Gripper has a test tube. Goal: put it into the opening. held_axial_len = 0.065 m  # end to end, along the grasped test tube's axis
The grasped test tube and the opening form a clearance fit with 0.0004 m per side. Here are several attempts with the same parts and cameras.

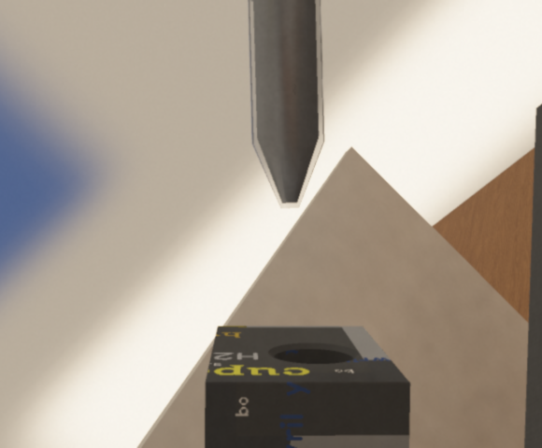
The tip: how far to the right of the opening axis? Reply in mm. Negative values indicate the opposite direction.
-3.7
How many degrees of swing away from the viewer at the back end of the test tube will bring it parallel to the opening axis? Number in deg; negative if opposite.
-1

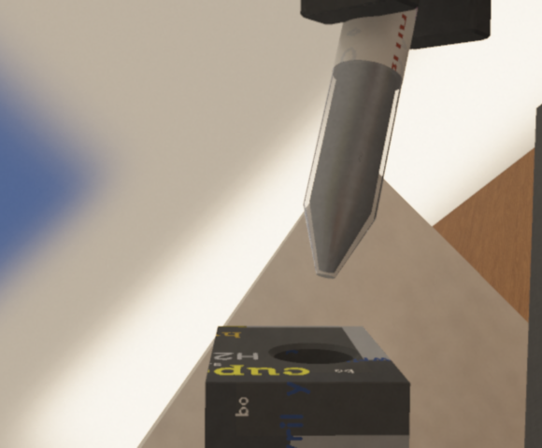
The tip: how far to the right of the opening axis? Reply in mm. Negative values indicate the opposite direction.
+1.7
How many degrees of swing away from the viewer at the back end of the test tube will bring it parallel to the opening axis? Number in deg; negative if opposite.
-18

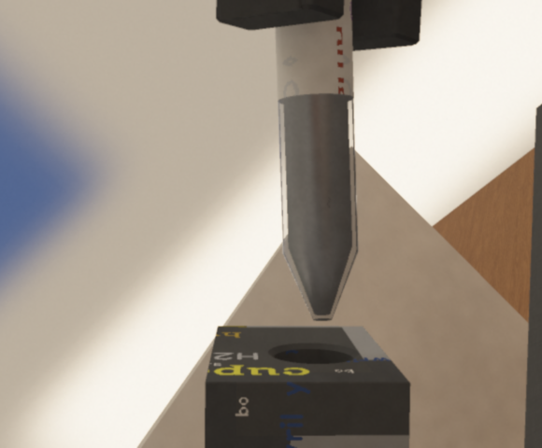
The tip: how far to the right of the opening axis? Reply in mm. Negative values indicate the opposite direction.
+1.3
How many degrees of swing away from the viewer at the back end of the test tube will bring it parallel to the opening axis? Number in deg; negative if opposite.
-2

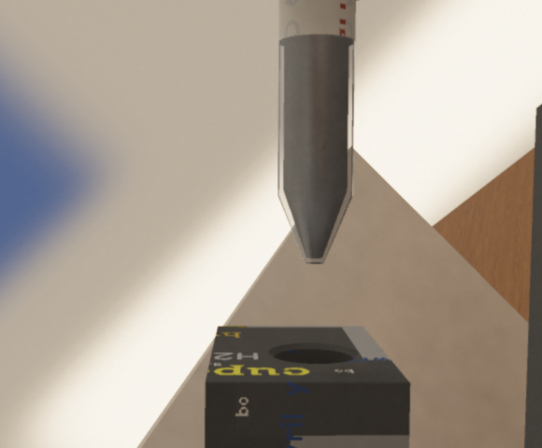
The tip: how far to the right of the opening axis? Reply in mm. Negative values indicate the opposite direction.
0.0
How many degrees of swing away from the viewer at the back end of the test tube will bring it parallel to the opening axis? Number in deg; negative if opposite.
0

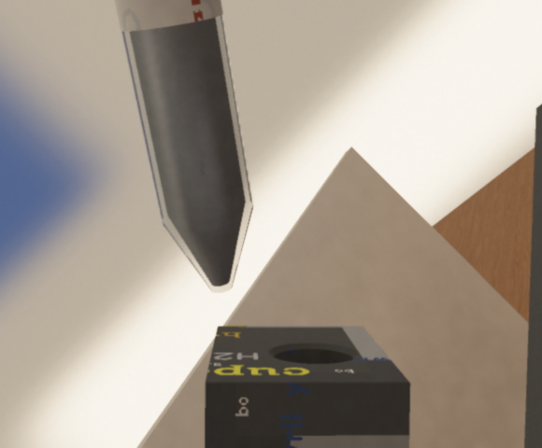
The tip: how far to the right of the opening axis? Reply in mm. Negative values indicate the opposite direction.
-12.5
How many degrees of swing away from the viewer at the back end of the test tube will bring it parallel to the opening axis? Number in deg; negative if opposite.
+18

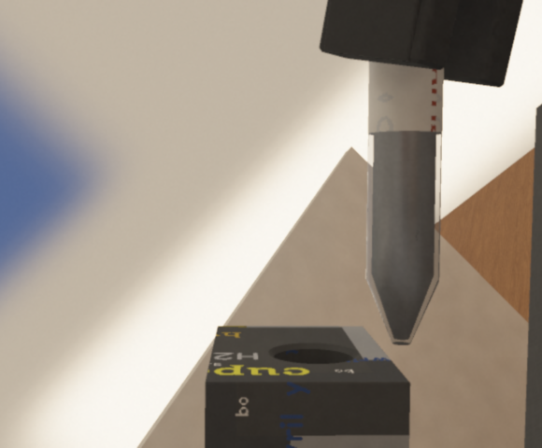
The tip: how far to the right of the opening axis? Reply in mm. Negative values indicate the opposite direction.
+13.2
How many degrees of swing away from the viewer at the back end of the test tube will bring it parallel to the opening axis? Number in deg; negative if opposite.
0

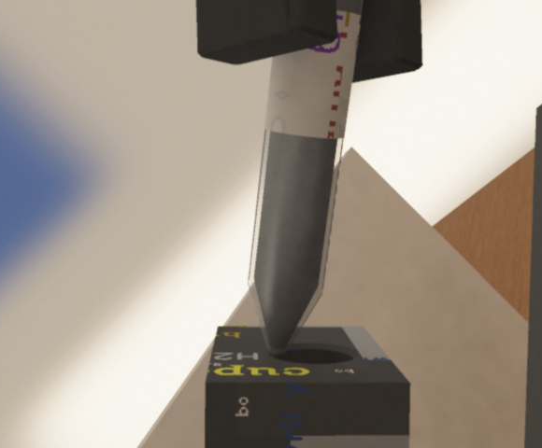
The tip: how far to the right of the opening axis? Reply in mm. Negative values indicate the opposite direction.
-5.3
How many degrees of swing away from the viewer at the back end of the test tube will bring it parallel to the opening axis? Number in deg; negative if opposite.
+9

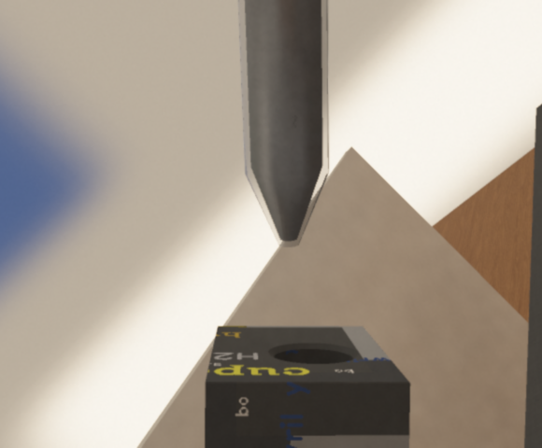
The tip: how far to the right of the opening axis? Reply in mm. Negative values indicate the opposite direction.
-3.6
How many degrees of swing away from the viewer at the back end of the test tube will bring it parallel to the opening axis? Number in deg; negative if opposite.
+13
